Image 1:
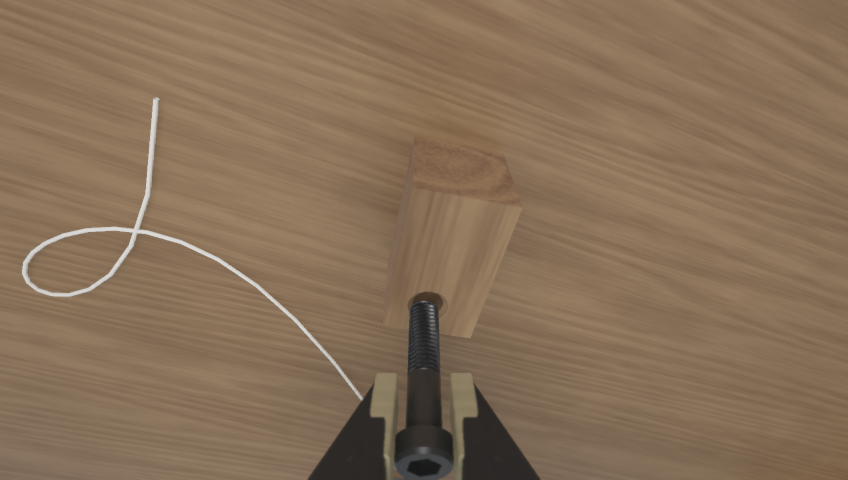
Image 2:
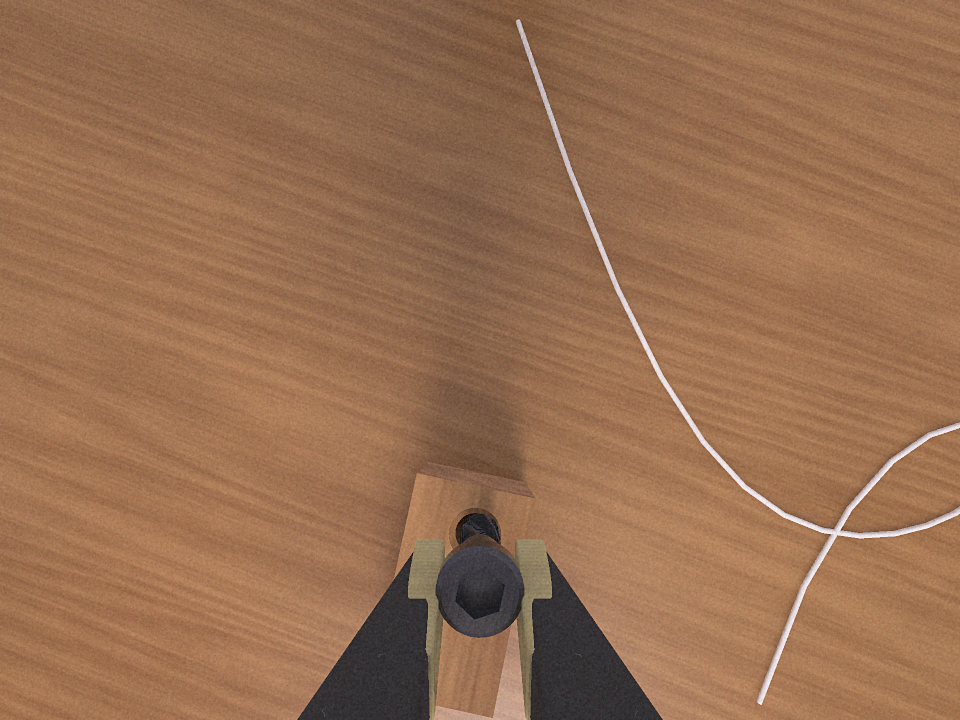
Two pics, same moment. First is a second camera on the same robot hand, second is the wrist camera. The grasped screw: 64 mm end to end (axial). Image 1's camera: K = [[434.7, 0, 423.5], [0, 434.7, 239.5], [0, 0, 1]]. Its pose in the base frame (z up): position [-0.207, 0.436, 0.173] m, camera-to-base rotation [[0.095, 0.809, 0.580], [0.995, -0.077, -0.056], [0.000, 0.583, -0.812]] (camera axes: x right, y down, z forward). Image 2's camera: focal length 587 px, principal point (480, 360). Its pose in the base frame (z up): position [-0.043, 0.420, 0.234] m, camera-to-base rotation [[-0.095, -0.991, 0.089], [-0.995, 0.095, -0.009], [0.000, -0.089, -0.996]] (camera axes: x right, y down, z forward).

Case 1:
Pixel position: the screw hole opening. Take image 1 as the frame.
(427, 306)
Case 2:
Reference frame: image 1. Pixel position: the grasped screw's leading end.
(424, 310)
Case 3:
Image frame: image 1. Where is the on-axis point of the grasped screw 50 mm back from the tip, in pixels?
(424, 423)
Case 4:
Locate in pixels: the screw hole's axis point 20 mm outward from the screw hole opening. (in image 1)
(428, 344)
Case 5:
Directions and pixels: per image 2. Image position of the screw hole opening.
(474, 534)
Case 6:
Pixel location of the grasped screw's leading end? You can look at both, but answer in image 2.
(479, 532)
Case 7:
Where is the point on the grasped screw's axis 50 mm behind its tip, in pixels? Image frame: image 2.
(479, 575)
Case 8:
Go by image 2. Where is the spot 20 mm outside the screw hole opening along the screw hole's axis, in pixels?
(474, 549)
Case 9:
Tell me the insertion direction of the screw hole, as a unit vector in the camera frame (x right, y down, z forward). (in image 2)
[0.00, 0.09, 1.00]
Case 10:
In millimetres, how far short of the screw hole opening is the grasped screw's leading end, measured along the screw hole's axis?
1.1 mm
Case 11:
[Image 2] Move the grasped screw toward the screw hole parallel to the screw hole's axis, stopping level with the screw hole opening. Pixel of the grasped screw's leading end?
(479, 531)
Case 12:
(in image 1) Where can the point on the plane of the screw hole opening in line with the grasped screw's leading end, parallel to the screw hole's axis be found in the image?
(424, 308)
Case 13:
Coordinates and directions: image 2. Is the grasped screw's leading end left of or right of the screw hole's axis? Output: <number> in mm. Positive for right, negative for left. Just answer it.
1.6
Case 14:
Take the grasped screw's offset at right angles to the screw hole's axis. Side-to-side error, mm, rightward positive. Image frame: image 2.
1.6 mm
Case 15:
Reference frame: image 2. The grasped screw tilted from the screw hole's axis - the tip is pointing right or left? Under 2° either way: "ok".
ok
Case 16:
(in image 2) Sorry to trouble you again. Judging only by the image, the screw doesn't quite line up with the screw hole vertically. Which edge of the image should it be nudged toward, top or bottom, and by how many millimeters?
Bottom, 1.0 mm
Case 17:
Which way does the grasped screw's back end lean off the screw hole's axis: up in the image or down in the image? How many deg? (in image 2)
0°
